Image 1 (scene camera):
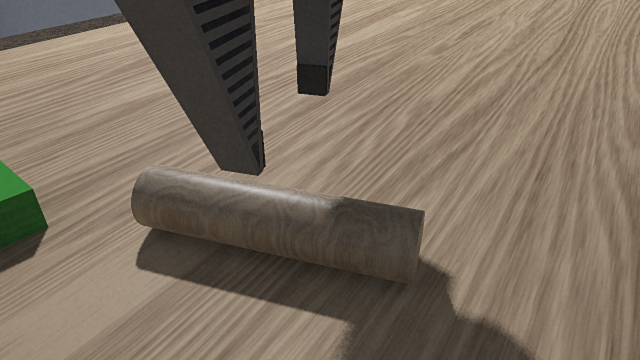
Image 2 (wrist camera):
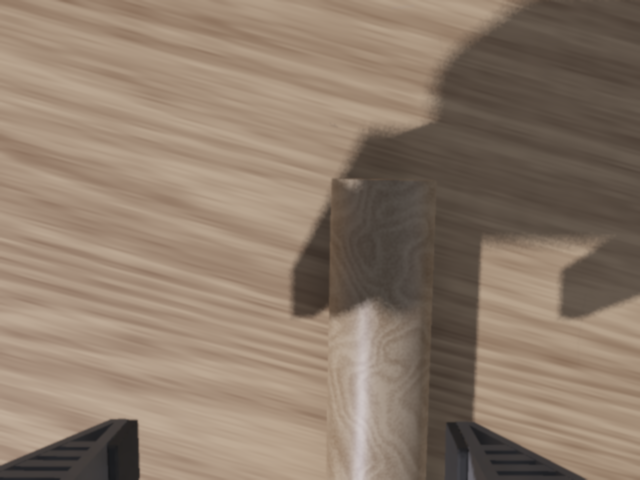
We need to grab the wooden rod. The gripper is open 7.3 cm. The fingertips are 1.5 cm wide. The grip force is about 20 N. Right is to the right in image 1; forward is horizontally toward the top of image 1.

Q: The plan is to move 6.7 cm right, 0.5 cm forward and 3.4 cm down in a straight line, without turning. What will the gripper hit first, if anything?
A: The wooden rod
